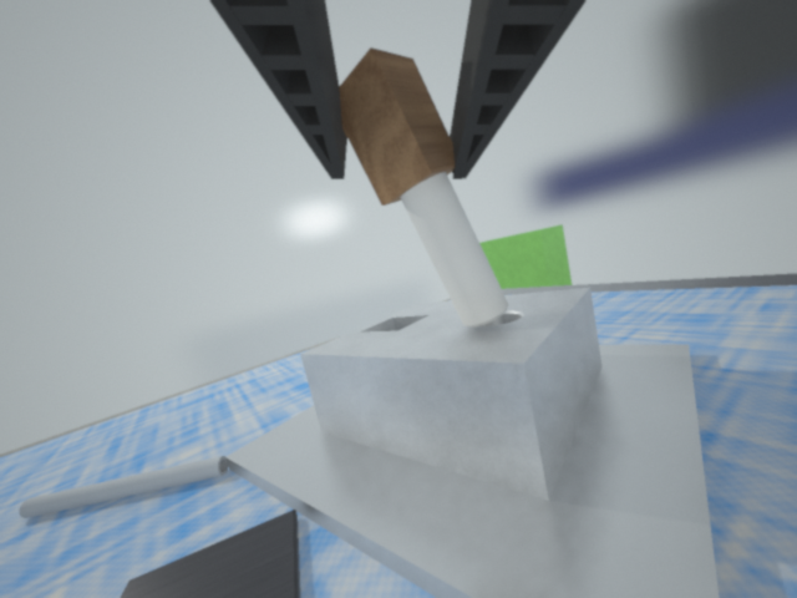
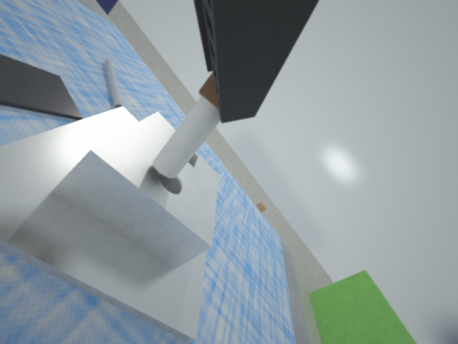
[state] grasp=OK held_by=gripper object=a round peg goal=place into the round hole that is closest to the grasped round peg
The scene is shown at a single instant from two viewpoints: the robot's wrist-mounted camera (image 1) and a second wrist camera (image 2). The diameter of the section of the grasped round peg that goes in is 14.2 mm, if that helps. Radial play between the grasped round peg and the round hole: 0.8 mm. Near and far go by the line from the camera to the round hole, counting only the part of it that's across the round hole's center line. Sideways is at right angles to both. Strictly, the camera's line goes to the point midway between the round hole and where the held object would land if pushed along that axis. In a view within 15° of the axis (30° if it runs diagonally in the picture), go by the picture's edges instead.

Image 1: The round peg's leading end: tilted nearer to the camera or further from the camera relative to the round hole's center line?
Further
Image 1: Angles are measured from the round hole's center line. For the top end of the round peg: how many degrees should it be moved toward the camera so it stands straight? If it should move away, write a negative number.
-4.2°
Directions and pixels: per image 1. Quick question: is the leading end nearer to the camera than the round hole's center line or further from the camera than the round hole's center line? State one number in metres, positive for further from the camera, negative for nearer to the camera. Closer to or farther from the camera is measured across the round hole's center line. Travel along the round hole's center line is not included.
-0.0069
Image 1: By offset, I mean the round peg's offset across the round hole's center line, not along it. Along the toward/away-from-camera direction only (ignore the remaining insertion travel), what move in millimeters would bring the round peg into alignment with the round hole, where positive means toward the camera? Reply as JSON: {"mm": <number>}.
{"mm": -6.9}
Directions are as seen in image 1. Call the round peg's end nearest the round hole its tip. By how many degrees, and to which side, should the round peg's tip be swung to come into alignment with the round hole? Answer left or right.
14.1 degrees, left
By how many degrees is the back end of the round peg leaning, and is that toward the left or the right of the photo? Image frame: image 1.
14.1°, toward the left.
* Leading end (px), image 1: (486, 316)
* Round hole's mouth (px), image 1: (495, 318)
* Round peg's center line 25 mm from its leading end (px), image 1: (449, 240)
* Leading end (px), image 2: (163, 170)
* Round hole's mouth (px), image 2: (171, 181)
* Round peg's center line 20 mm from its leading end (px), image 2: (186, 140)
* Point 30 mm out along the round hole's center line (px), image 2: (212, 148)
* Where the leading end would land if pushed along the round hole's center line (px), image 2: (160, 173)
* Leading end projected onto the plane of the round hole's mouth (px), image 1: (488, 325)
